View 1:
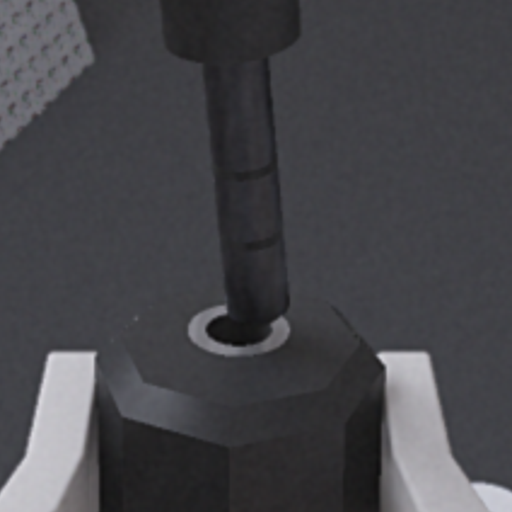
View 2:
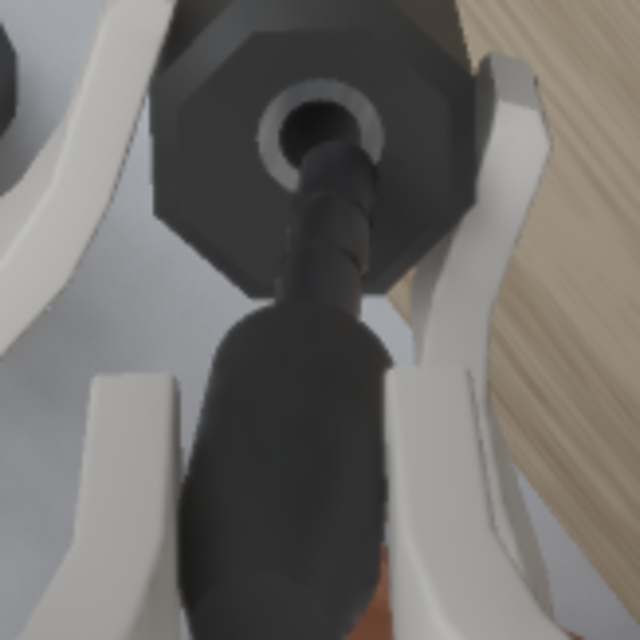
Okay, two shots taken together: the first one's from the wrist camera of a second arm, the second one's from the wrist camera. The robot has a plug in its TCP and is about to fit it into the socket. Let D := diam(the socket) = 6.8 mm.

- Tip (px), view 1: [258, 313]
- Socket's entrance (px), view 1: [238, 329]
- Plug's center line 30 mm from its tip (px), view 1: [232, 34]
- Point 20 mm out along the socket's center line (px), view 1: [239, 140]
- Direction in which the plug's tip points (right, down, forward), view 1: [0.09, 0.95, 0.30]
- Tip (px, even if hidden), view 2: [339, 170]
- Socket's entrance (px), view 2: [320, 138]
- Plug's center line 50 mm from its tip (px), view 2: [271, 577]
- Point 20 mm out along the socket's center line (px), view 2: [327, 249]
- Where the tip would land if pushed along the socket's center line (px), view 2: [338, 158]
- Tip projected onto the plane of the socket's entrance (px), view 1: [258, 335]
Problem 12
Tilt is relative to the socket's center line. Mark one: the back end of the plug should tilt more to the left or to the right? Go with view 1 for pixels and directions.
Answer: right
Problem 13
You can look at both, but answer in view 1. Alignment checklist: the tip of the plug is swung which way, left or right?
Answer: right
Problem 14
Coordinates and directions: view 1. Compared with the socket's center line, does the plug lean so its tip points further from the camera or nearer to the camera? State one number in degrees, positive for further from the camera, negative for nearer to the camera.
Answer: 6
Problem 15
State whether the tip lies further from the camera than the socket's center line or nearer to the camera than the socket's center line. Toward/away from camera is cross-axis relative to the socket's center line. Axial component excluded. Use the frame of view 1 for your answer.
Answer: Nearer
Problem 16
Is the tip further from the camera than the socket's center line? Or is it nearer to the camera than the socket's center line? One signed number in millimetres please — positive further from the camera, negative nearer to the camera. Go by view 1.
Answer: -1.2
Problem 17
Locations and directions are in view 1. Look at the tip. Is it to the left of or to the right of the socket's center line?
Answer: Right
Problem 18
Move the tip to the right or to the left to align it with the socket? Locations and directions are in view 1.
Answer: Left
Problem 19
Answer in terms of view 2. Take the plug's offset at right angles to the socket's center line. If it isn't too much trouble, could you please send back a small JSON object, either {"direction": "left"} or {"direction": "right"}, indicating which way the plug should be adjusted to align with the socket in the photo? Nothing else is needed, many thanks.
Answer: {"direction": "left"}
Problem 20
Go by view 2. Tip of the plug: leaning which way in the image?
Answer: Right
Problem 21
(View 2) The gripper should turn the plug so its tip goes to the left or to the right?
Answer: So the tip goes to the left.
